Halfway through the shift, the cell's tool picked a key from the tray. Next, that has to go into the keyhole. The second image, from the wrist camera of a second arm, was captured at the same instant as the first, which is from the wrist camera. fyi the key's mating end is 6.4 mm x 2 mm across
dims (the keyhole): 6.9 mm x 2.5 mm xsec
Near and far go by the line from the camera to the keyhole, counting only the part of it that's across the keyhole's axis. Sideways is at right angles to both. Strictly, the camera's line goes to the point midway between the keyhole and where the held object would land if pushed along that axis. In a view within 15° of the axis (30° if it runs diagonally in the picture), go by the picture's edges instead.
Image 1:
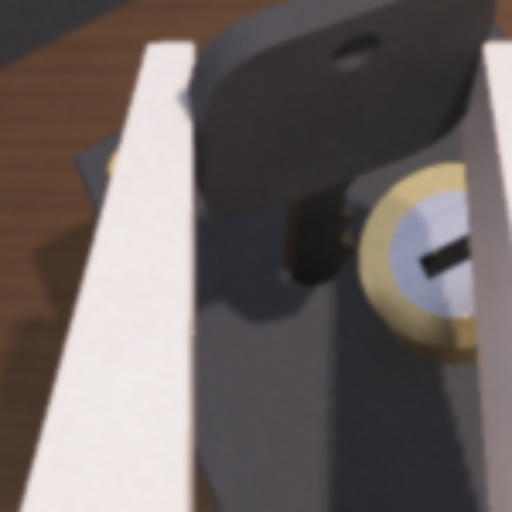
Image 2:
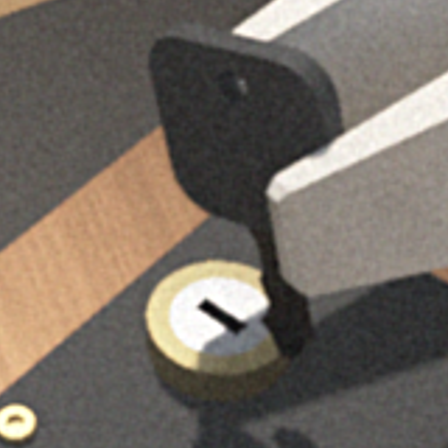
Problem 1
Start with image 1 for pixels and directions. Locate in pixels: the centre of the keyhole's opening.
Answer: (455, 253)
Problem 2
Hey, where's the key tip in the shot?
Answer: (318, 275)
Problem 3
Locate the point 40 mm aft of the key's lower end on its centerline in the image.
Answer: (348, 15)
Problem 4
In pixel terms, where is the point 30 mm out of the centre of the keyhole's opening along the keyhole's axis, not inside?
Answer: (397, 112)
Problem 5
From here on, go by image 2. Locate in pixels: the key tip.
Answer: (291, 353)
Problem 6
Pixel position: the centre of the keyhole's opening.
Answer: (221, 316)
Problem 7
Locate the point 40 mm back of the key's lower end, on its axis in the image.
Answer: (236, 58)
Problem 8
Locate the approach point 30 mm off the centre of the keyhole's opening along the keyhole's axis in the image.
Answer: (236, 138)
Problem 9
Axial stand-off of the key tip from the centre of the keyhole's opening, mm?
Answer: 4.7 mm
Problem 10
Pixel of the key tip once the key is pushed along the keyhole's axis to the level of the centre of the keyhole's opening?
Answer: (287, 378)
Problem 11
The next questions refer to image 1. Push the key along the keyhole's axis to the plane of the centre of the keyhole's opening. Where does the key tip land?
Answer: (330, 292)
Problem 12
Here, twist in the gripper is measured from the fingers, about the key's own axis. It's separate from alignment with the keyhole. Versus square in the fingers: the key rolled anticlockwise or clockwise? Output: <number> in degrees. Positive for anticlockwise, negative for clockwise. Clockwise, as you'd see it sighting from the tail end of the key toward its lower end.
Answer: 24
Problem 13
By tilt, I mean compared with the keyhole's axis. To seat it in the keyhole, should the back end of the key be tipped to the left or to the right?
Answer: left
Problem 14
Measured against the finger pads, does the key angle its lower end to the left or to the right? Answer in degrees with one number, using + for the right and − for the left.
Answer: 0
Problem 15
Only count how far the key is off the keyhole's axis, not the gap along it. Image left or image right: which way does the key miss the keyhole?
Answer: Image left
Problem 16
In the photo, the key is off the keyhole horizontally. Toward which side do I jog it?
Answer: The right side
